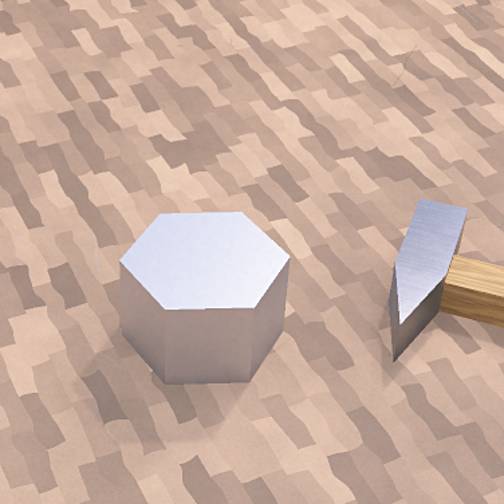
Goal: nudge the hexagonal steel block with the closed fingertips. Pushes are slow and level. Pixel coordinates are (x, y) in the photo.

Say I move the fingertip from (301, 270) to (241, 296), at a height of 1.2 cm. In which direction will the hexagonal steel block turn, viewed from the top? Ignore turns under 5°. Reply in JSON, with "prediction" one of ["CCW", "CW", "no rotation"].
{"prediction": "no rotation"}

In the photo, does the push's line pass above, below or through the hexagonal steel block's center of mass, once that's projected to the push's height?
Through it
